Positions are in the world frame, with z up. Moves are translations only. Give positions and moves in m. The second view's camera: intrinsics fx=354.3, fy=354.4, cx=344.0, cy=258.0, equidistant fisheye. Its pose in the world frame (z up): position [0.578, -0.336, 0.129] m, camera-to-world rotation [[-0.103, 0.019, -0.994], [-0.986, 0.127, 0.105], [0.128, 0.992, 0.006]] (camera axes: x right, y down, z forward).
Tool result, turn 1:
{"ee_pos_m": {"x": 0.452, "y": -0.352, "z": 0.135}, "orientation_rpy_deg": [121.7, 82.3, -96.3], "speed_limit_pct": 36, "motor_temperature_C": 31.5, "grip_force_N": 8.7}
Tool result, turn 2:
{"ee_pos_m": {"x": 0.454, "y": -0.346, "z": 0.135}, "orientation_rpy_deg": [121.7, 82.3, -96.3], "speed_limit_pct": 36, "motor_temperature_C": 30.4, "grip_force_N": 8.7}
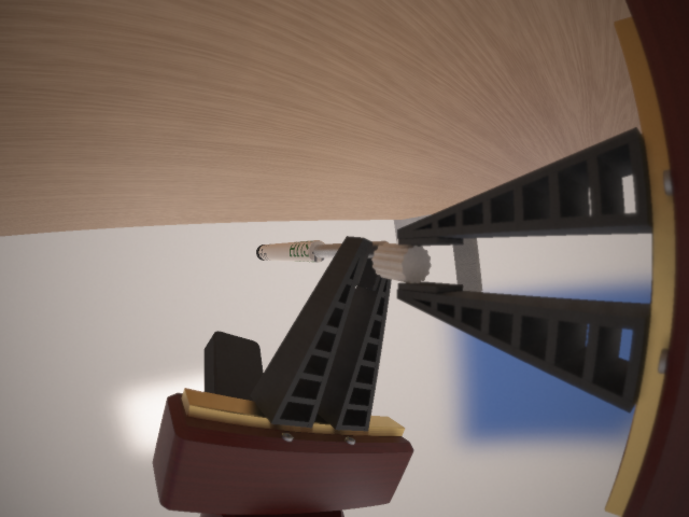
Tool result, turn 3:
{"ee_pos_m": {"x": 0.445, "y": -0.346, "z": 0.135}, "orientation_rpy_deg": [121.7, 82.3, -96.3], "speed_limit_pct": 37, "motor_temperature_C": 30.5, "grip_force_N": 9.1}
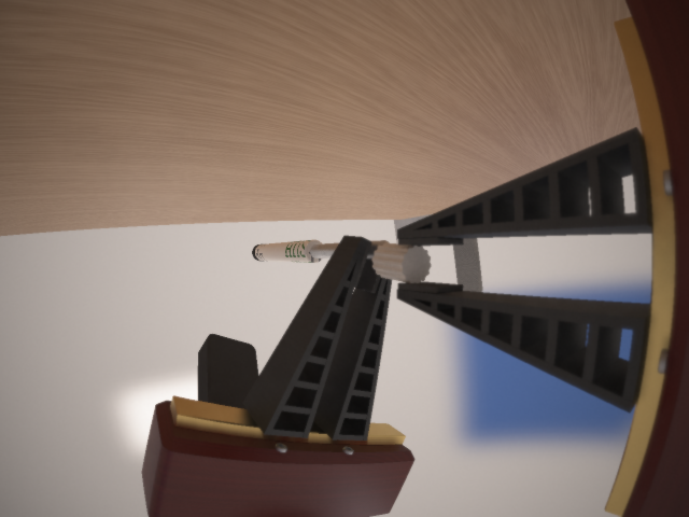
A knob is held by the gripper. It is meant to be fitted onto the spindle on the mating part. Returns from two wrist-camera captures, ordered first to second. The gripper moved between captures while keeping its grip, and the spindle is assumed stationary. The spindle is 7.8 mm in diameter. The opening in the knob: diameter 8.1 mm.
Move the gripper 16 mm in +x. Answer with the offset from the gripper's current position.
{"x": 0.016, "y": 0.000, "z": 0.000}
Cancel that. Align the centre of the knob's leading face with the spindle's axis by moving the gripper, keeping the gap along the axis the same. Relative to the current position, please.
{"x": -0.001, "y": -0.001, "z": -0.004}
